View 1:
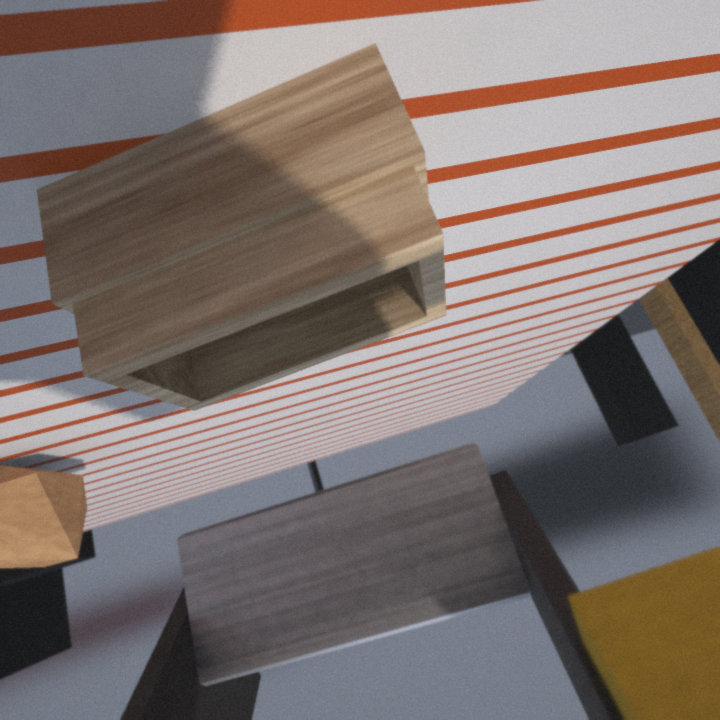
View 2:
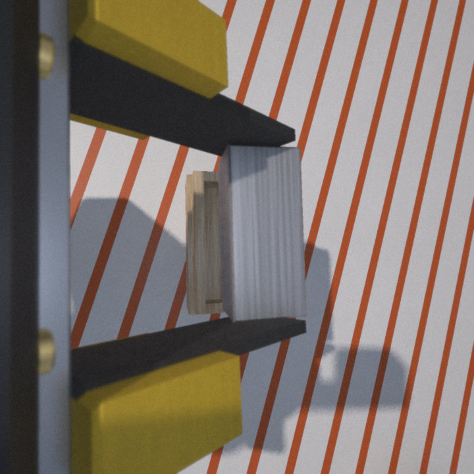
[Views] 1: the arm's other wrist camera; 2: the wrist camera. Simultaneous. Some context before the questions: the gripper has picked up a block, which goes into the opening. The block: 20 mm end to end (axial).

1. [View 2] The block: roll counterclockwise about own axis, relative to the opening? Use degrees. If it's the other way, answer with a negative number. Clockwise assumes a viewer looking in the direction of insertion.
+1

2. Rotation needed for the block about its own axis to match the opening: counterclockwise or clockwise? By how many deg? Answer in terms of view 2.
1° clockwise

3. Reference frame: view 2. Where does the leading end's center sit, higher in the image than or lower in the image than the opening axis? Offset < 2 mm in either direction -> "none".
none

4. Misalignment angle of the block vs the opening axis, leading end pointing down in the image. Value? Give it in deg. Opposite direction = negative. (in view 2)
-2

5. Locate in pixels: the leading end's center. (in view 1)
(338, 490)

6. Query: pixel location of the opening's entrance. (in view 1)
(293, 342)

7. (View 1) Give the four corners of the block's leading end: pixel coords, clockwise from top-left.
(181, 534), (472, 442), (469, 453), (238, 525)

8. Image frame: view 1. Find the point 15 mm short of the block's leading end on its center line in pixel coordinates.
(363, 586)

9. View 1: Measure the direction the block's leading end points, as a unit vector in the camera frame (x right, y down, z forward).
[-0.28, -0.91, 0.30]

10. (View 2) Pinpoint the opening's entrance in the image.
(233, 241)

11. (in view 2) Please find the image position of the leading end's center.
(250, 235)

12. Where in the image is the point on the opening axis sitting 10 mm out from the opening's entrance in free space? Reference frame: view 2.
(238, 239)

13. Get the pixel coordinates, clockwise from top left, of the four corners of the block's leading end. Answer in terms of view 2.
(219, 166), (275, 168), (280, 302), (223, 306)

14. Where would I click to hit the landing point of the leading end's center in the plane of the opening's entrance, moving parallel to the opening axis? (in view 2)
(234, 241)

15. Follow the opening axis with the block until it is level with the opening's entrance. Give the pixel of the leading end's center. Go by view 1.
(293, 342)

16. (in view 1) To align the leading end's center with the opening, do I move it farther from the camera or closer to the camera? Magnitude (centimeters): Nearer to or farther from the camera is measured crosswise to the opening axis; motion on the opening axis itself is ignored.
0.0 cm
